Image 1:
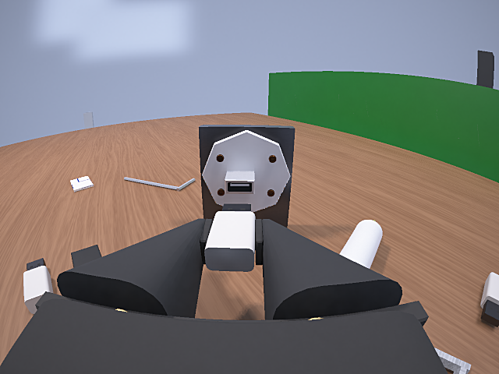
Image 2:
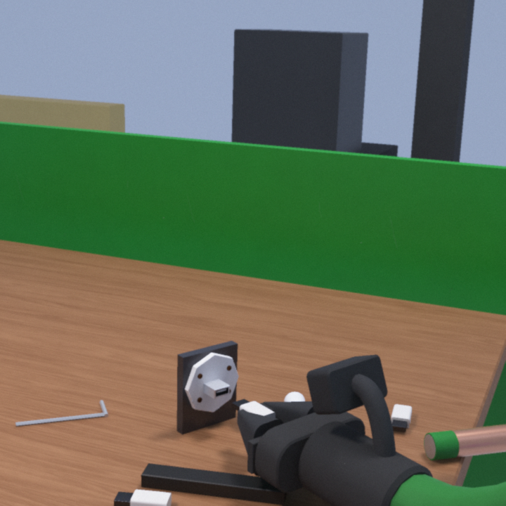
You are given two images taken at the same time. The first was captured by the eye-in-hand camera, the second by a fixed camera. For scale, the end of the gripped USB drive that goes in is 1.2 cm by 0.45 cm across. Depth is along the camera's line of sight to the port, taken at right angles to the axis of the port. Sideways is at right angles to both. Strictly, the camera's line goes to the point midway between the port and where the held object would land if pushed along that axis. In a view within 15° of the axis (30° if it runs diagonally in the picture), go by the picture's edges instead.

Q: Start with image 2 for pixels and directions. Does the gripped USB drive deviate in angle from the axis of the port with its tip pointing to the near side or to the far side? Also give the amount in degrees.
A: Far side, 2°
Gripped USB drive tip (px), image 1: (237, 208)
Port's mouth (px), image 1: (239, 187)
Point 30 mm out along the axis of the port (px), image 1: (237, 215)
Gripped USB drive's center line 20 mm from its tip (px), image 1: (233, 231)
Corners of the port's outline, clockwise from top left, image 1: (227, 182), (252, 182), (251, 191), (227, 191)
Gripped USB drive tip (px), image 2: (238, 403)
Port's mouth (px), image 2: (222, 392)
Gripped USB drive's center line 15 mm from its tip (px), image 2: (249, 409)
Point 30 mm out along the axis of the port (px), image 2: (245, 405)
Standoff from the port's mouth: 21.3 mm
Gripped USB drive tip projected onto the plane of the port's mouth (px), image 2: (221, 393)
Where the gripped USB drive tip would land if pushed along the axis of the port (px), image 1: (239, 189)
